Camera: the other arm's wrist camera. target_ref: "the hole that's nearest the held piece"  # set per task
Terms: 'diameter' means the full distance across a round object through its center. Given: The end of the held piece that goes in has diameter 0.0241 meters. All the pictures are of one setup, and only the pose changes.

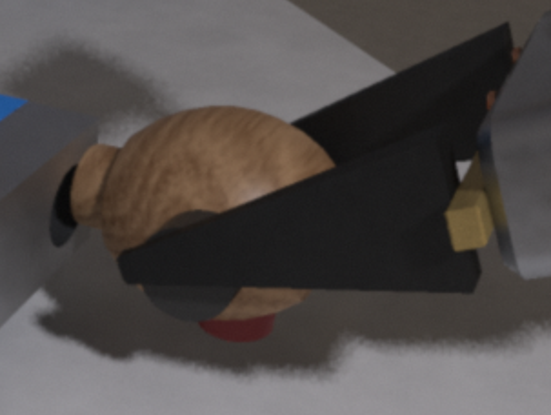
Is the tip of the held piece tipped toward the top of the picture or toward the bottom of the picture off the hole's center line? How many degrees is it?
1° down

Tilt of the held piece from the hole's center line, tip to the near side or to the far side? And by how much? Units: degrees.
3° to the far side

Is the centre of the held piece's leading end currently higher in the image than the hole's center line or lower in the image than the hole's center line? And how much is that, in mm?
7.7 mm higher
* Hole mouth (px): (68, 206)

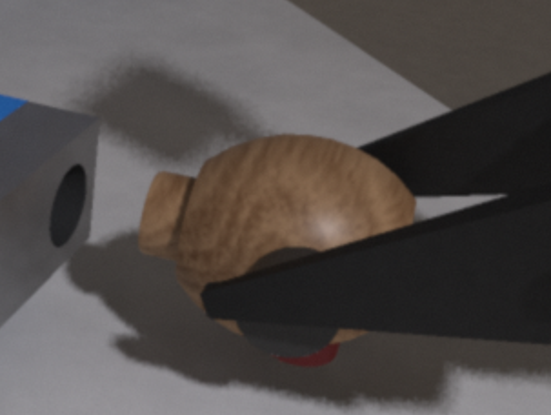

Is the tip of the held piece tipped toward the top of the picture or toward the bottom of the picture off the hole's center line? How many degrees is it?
3° down

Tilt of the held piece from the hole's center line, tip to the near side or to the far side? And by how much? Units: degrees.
5° to the near side

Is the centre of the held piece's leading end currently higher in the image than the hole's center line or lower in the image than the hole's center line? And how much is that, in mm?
4.4 mm higher
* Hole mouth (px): (68, 206)

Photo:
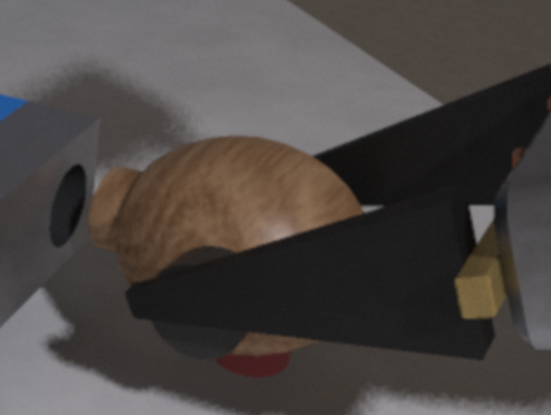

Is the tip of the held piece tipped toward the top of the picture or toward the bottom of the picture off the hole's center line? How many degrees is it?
2° up

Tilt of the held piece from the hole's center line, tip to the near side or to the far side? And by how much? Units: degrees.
6° to the far side

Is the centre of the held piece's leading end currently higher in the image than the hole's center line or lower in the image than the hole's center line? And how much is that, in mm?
3.0 mm higher
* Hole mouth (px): (68, 206)

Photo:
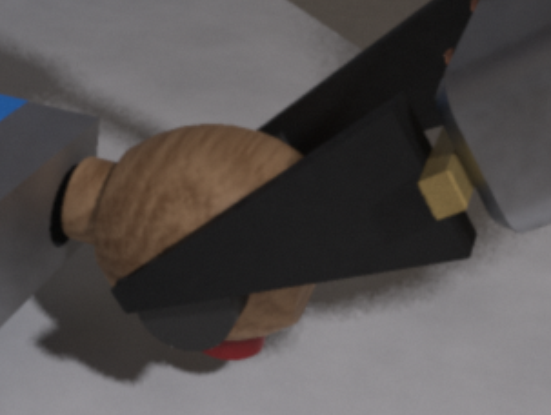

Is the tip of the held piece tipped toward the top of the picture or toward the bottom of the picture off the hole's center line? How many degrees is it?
0°

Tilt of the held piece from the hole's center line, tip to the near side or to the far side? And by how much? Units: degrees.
1° to the near side

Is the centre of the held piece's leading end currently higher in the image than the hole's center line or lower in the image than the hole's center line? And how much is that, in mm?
3.3 mm higher
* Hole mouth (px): (68, 206)
